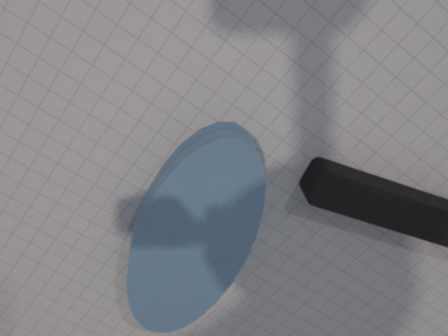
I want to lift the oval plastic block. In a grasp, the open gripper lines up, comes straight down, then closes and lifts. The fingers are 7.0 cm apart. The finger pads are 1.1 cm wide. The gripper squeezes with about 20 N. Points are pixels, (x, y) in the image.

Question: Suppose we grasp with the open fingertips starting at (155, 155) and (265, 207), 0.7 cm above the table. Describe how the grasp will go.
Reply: It's held firmly, and lifts cleanly.
